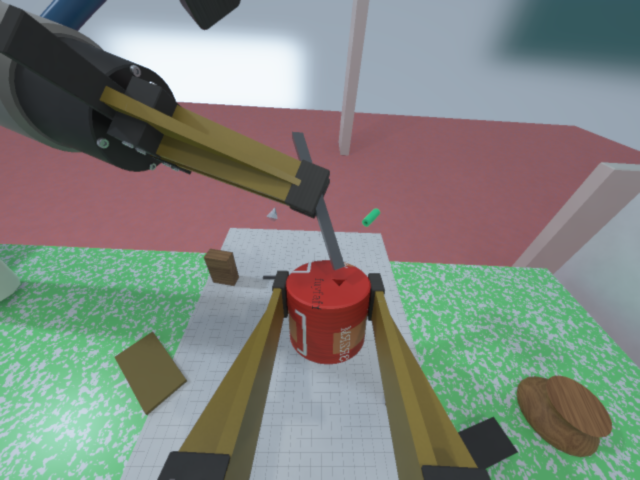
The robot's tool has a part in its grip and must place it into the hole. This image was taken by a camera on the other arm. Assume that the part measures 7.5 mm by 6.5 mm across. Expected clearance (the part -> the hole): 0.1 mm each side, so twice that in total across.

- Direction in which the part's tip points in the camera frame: [0.30, 0.95, -0.06]
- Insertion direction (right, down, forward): [0.00, 0.91, 0.41]
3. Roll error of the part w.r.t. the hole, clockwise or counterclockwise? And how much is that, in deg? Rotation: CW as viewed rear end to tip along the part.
Hard to tell from this view: probably between 41° clockwise and 10° clockwise. I'd look again from closer, or from another side.
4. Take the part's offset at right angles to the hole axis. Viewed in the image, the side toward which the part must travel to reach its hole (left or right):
Right
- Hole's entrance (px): (339, 281)
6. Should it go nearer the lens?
No
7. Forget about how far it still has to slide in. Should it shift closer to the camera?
No
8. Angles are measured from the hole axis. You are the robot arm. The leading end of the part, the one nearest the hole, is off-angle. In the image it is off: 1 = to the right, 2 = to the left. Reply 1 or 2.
1
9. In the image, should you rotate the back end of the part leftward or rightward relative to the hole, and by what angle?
Rightward, 20°
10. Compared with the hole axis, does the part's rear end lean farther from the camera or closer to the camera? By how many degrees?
26° farther
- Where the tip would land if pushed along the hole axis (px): (337, 282)
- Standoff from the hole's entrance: 9 mm
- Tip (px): (337, 268)
